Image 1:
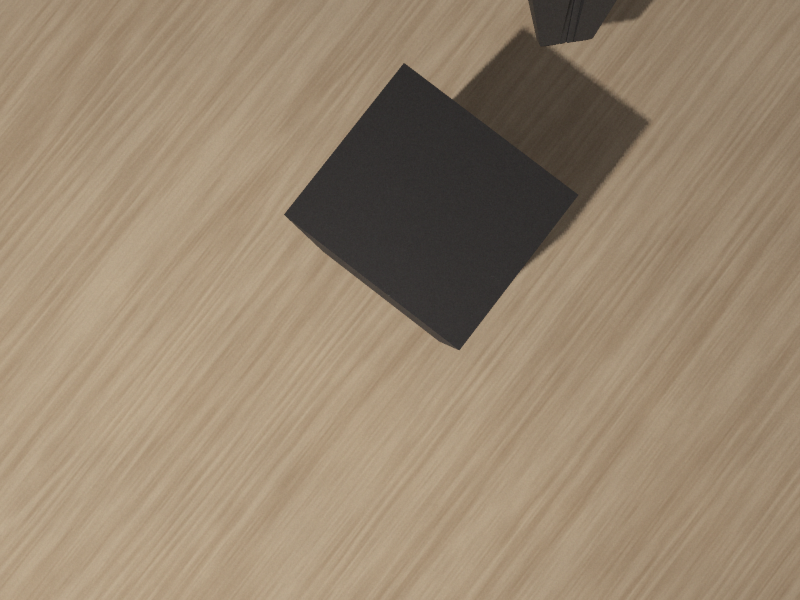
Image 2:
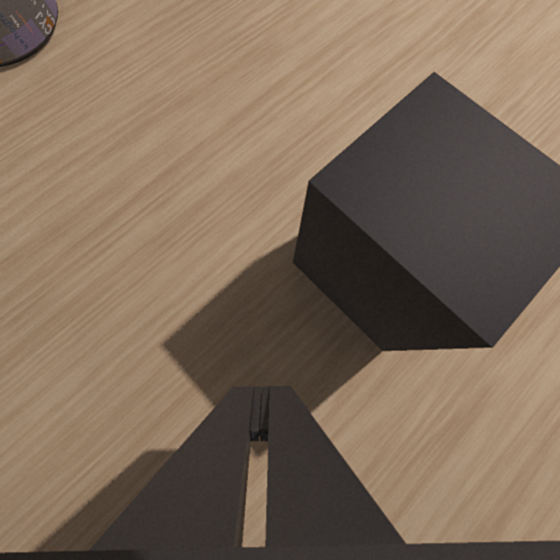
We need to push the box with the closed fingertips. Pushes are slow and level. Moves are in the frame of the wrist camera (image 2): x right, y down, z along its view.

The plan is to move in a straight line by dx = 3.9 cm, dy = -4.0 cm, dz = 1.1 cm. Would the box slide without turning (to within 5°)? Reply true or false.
true

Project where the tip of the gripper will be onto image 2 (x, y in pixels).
(378, 261)
